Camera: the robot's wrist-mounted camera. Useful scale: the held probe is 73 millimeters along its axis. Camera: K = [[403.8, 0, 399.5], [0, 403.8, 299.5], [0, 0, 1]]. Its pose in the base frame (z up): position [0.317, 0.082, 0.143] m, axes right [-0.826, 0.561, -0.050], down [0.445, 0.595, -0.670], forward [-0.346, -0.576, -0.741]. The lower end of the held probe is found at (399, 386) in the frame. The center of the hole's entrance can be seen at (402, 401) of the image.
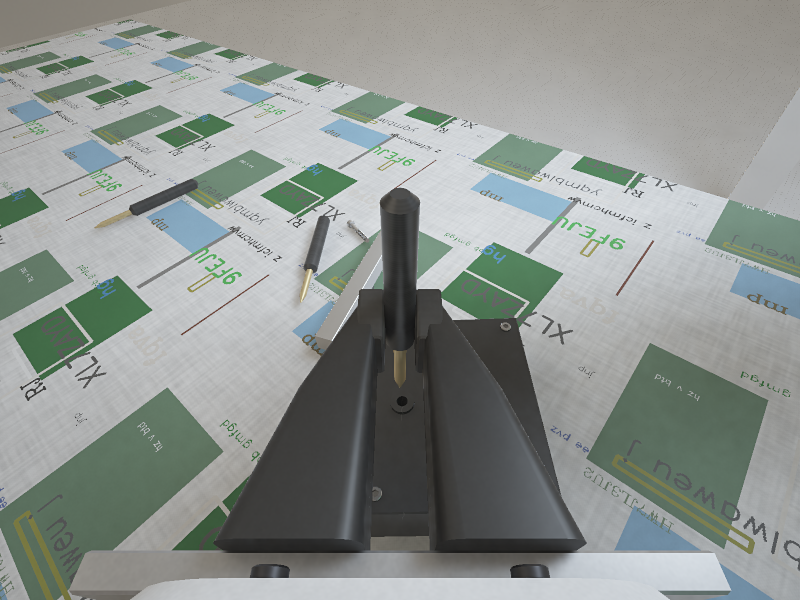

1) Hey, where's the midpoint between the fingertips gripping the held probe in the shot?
(399, 307)
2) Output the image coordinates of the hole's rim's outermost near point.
(402, 406)
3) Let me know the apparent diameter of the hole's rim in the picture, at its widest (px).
11 px
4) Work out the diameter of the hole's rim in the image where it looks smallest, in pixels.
10 px
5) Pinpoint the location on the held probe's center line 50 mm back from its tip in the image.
(399, 278)
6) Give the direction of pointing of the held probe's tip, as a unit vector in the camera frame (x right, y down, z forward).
[0.00, 0.67, 0.74]
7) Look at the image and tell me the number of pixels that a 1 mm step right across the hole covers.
2.8
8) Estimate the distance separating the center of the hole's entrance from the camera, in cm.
14.8 cm
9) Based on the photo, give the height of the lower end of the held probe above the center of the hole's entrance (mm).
13.4 mm
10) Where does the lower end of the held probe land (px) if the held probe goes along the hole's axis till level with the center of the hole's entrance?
(401, 406)
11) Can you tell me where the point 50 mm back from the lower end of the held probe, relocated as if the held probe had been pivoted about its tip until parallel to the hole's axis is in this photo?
(389, 278)
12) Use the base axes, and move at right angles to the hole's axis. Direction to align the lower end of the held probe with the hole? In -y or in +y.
-y
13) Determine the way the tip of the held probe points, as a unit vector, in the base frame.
[0.04, -0.03, -1.00]
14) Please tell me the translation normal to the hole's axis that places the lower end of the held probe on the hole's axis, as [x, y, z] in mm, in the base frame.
[-1.2, -1.6, 0.0]
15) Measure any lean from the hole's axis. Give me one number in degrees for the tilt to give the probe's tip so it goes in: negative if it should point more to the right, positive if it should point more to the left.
-3°
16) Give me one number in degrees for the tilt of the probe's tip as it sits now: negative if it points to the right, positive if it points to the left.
+3°
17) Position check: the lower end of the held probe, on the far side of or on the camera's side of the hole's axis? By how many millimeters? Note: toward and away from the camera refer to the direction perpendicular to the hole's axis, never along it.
camera's side, 2.0 mm
